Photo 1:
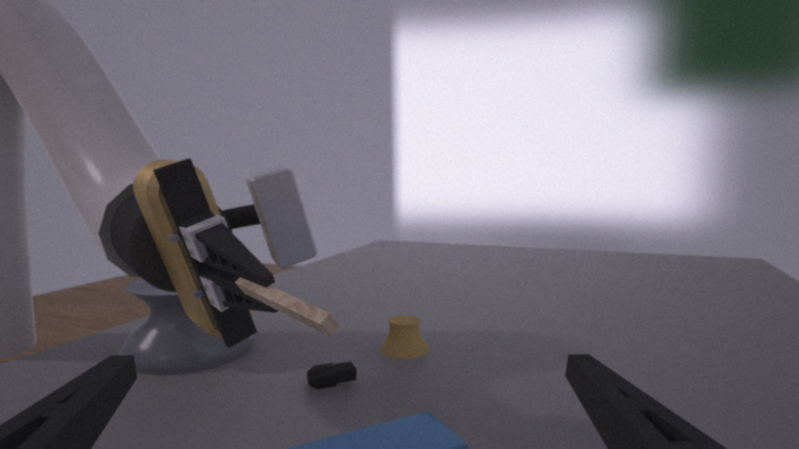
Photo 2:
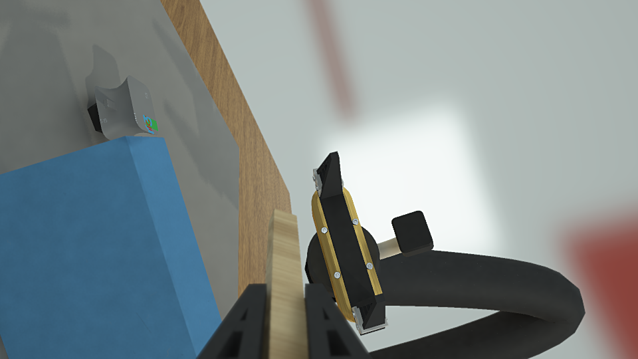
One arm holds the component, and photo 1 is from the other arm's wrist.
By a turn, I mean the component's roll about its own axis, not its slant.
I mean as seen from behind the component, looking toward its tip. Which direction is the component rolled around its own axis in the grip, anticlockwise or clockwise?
clockwise
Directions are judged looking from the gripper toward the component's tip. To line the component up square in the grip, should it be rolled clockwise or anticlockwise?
anticlockwise
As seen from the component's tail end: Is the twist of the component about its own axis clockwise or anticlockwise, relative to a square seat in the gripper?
clockwise
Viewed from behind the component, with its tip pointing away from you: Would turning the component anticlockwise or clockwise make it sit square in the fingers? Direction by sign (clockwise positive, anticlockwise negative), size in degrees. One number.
-20
